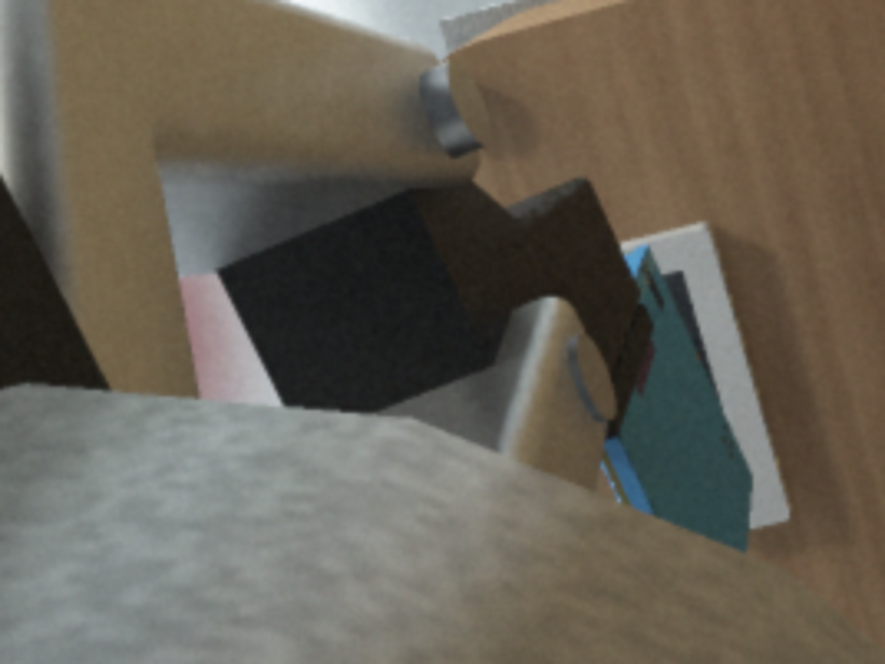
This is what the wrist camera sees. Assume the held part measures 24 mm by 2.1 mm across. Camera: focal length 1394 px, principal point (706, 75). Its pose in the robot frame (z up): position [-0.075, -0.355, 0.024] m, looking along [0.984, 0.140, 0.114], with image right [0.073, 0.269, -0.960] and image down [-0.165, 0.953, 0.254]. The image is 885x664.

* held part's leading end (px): (690, 365)
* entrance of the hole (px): (703, 386)
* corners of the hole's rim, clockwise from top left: (658, 275), (682, 269), (748, 495), (724, 500)
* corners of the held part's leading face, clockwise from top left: (626, 251), (647, 243), (753, 475), (732, 483)
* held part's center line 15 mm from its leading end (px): (675, 434)
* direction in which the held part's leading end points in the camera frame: [0.07, -0.17, 0.98]
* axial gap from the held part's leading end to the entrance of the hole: 11.4 mm
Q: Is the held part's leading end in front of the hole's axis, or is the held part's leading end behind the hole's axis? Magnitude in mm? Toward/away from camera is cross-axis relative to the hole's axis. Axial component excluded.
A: 6.5 mm in front
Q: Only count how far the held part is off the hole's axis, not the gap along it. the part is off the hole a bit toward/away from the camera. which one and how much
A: toward, 6.5 mm
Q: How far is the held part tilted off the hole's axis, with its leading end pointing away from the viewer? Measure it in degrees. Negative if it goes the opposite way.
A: -0.3
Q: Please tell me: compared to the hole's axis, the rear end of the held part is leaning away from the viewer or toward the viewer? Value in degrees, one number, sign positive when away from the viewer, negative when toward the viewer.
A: +0.3
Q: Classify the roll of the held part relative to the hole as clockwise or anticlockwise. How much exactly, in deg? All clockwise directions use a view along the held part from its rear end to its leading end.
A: 7.9° anticlockwise
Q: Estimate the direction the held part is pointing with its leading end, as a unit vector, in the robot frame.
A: [1.00, -0.01, 0.00]
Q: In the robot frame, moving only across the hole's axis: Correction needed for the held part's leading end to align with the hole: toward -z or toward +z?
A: +z
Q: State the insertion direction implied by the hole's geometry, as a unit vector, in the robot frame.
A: [1.00, 0.00, 0.00]
